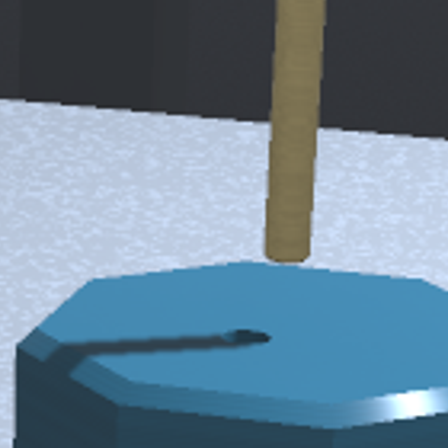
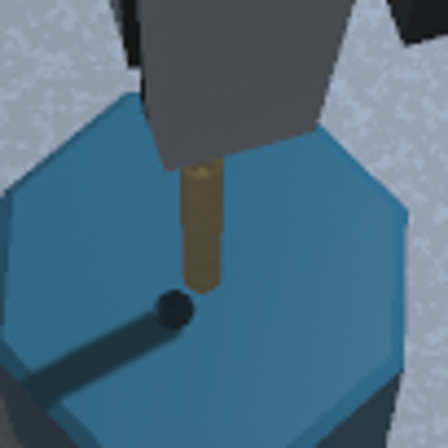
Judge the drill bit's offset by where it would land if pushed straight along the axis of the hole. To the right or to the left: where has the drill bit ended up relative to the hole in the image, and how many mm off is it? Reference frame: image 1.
To the right, 3.8 mm
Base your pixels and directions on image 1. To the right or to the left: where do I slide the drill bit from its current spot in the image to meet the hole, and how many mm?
To the left, 3.8 mm
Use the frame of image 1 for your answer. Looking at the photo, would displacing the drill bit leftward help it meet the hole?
Yes
